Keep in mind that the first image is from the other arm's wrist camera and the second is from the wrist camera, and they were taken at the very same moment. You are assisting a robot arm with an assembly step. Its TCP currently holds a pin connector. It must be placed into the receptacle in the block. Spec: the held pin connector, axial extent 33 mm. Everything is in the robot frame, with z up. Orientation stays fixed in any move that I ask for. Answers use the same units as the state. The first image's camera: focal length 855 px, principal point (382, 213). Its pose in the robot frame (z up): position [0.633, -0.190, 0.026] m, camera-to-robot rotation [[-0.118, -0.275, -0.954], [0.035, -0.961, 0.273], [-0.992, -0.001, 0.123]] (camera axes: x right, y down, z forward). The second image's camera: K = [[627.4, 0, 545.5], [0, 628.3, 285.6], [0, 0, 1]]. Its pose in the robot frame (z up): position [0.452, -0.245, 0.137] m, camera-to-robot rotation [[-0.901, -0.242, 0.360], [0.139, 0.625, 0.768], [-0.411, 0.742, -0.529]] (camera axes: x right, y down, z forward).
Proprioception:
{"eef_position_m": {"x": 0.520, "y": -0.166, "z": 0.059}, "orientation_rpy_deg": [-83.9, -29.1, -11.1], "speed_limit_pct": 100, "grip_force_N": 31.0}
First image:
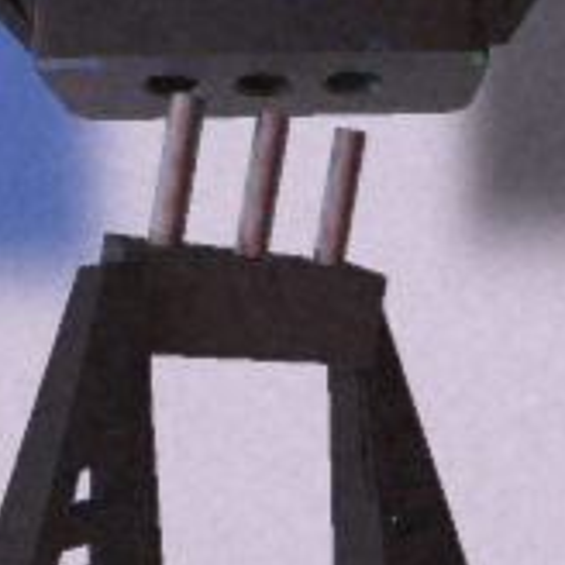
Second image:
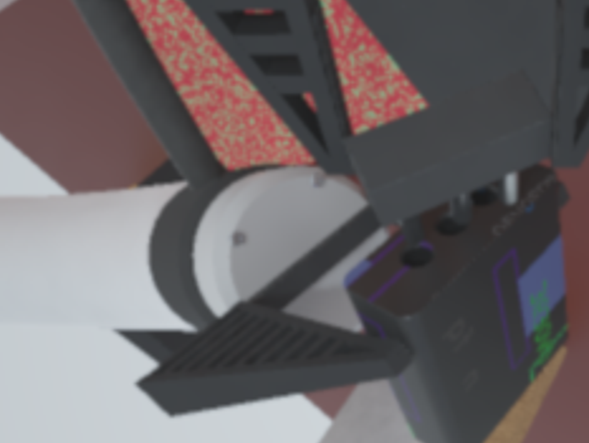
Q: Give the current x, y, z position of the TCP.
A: {"x": 0.520, "y": -0.166, "z": 0.059}
